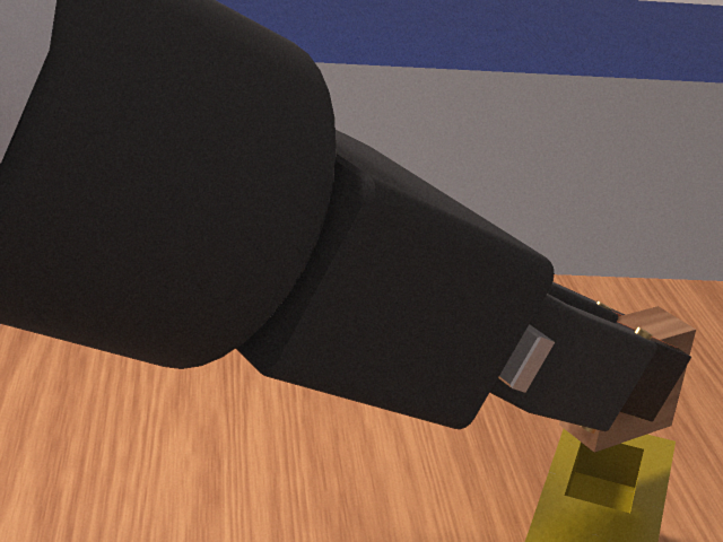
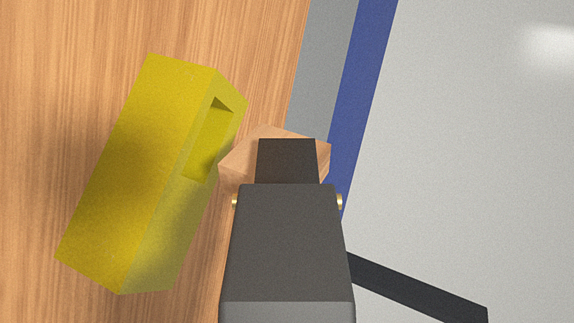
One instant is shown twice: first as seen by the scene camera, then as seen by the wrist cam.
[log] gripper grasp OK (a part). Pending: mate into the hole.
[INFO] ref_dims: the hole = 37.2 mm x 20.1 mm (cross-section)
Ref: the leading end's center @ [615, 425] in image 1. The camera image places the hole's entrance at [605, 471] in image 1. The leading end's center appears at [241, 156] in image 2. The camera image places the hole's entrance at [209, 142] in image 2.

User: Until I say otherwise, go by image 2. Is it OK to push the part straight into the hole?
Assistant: No. Turn the part 38.2° counterclockwise, as seen from its rear end. Then guide it straight in.
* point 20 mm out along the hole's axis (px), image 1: [617, 418]
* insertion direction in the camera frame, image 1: [-0.10, 0.89, 0.44]
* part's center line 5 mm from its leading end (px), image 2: [251, 159]
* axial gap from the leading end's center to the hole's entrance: 18.1 mm
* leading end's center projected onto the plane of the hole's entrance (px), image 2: [208, 144]
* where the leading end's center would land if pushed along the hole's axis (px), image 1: [604, 473]
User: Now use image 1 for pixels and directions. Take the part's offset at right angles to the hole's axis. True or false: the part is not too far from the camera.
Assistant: True
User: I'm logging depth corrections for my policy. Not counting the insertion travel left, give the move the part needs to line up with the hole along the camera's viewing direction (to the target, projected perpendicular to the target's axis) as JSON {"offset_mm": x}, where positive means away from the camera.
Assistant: {"offset_mm": 1.3}
